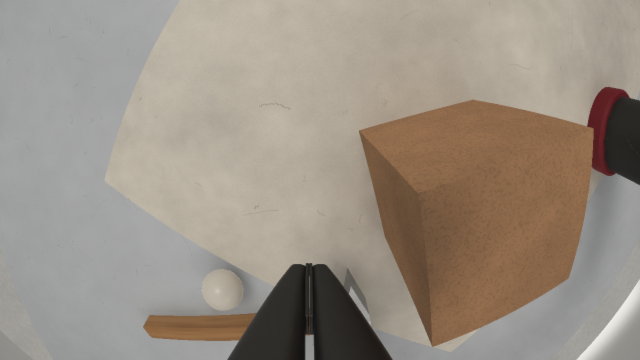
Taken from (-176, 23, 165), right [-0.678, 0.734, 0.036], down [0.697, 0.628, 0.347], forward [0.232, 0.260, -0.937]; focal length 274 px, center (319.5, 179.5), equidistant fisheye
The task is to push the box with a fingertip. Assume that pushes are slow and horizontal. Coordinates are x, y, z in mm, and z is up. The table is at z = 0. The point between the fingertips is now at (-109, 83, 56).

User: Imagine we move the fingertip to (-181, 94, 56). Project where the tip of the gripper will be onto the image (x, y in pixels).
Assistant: (431, 187)

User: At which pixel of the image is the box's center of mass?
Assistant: (466, 200)

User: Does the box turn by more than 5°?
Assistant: Yes.

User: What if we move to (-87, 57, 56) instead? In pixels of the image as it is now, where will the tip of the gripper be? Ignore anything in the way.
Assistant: (243, 270)

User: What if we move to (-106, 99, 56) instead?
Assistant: (328, 290)

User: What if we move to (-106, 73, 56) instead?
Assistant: (290, 266)

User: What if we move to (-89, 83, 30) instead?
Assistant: (286, 264)
